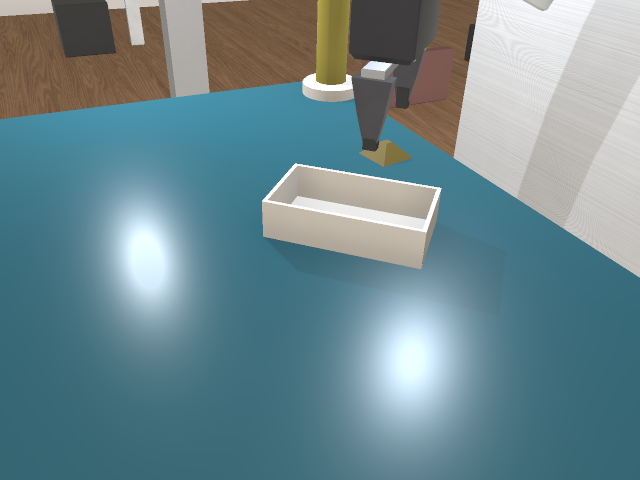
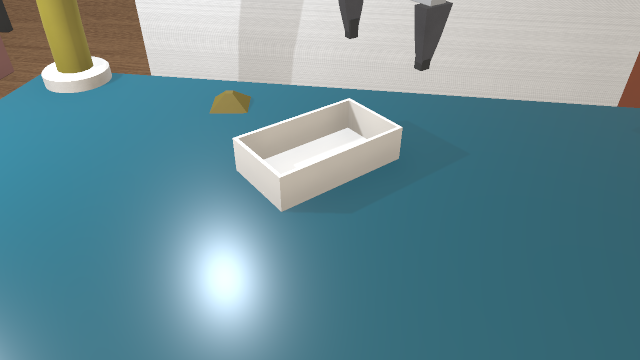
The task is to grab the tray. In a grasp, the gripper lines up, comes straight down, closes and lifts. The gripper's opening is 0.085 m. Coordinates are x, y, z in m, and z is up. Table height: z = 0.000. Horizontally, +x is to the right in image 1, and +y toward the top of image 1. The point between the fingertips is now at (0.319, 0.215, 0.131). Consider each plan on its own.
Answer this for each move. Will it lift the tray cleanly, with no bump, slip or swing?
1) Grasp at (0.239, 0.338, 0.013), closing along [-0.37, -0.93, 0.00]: No
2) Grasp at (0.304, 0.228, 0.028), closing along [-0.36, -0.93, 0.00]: Yes
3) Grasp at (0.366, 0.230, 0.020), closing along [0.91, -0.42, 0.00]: Yes
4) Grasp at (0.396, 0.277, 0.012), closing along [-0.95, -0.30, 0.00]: Yes
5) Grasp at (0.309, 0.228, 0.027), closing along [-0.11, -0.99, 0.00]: Yes
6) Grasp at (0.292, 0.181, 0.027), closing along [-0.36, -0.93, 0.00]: No
